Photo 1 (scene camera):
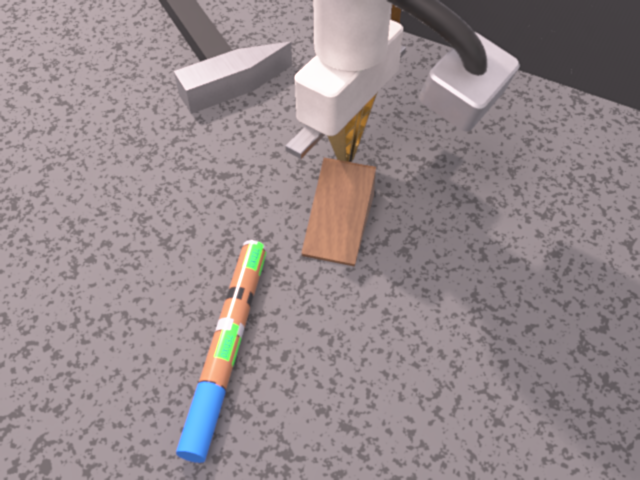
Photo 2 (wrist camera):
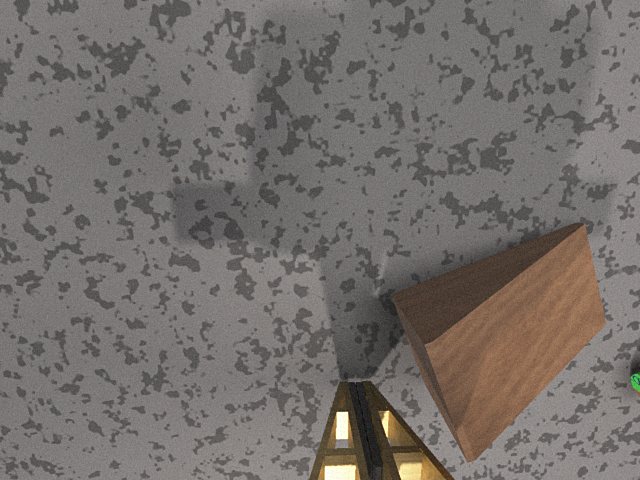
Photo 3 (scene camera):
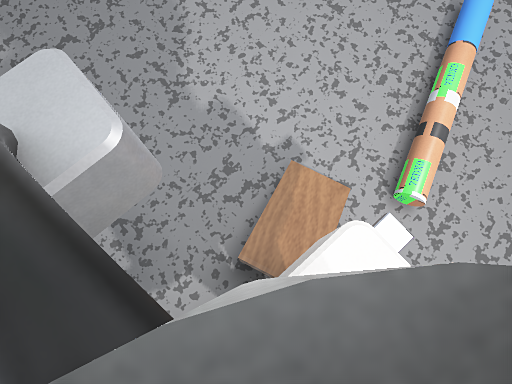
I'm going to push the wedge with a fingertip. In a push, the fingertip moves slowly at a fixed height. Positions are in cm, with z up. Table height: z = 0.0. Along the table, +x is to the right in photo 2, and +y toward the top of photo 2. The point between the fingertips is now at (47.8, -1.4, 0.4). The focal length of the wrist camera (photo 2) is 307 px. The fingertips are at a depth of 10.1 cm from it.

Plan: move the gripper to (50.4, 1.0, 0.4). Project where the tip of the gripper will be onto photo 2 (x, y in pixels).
(436, 319)

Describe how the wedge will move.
It slides, and turns clockwise by about 15° (seen from above).
